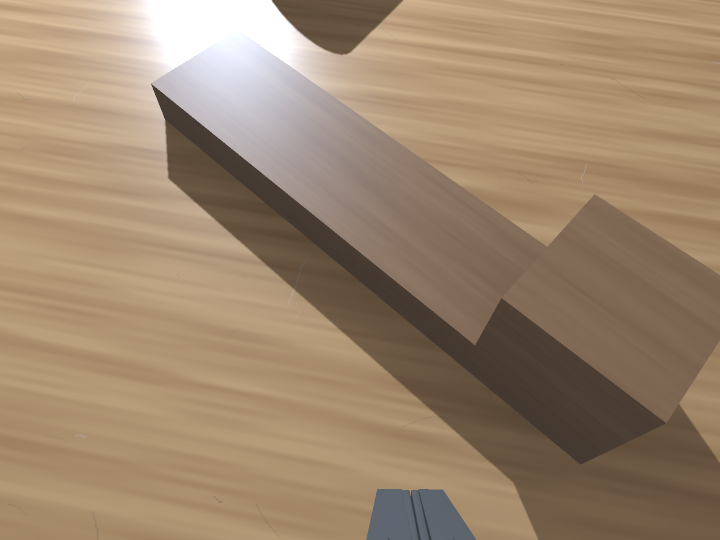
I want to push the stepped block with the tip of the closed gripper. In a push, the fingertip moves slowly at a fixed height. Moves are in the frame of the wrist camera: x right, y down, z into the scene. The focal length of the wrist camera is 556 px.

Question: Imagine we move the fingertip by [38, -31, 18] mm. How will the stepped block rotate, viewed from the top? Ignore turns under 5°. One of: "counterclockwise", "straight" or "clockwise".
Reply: counterclockwise

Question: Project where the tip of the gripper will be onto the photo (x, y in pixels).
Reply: [597, 332]

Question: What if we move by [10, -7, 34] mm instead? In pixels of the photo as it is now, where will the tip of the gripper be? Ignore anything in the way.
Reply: [438, 433]
